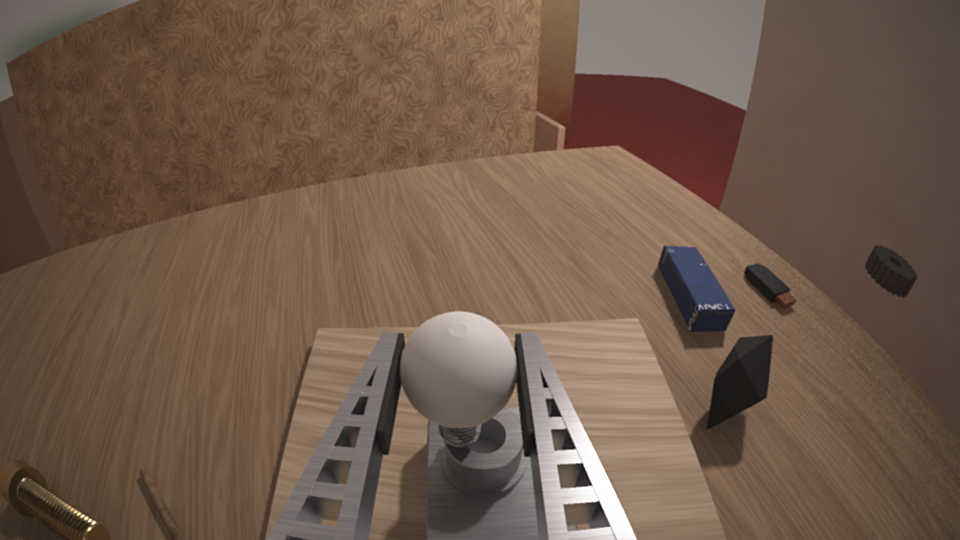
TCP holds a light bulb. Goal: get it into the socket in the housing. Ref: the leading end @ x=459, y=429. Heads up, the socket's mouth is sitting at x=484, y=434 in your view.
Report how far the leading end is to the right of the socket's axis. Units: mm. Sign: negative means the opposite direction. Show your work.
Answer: Leading end at x=459, y=429, socket at x=484, y=434
Gap along the axis ≈ 3.5 mm
Pushed straight in, it lands at x=460, y=435
Its miss has a component of 24.2 px left
Scale that way ≈ 3.48 px/mm
Offset = 24.2 / 3.48 = 7.0 mm
Answer: -7.0
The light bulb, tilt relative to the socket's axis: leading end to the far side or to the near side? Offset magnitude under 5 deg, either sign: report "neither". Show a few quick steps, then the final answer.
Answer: Leading end at x=459, y=429
30 mm back along its center line: x=458, y=363
If it were straight, that would be at x=456, y=360
The difference has a component of 2.5 px to the near side
At about 3.32 px/mm, that's 2.5 / 3.32 = 0.8 mm
Its top leans asin(0.8 / 30) = 2° that way, so its leading end points to the far side
Answer: neither
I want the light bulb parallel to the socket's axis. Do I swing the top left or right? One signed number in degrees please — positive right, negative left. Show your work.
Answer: Leading end at x=459, y=429
30 mm back along its center line: x=458, y=363
If it were straight, that would be at x=456, y=360
The difference has a component of 2.1 px right
At about 4.4 px/mm, that's 2.1 / 4.4 = 0.5 mm
Its top leans asin(0.5 / 30) = 1° that way, so its leading end points left
Answer: -1
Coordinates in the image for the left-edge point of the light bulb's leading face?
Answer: x=439, y=429
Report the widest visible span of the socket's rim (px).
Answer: 44 px
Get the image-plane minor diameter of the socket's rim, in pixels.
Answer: 37 px
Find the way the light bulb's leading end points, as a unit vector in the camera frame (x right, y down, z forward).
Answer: [-0.02, 0.78, 0.63]
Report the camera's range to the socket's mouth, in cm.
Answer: 12.3 cm
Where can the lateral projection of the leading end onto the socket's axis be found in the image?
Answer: x=484, y=428
